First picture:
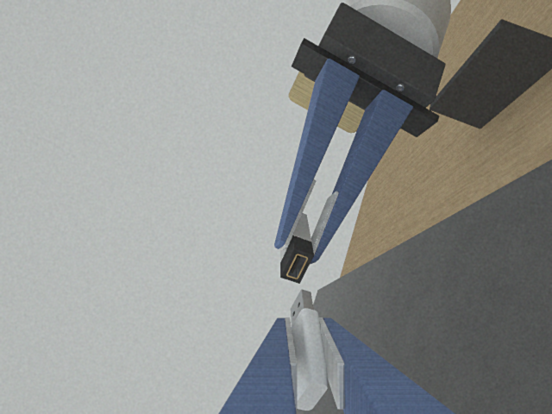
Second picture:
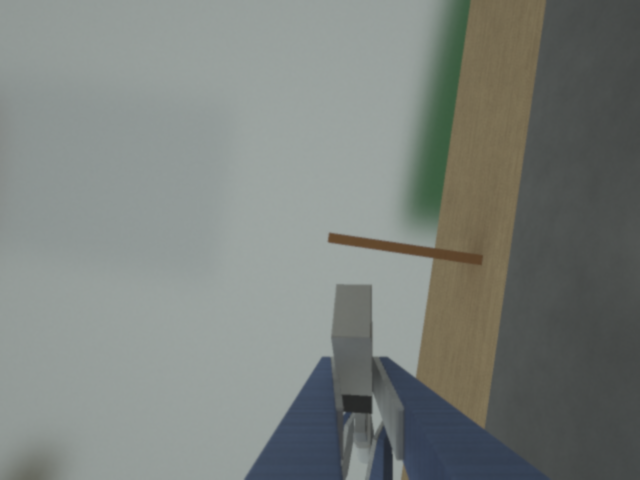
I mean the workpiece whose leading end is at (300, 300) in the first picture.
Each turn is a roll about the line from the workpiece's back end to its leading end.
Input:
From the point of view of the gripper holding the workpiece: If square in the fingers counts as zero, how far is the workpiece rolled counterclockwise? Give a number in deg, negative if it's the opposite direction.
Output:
-21

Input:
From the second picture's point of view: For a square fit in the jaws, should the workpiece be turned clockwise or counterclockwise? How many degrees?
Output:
21° clockwise
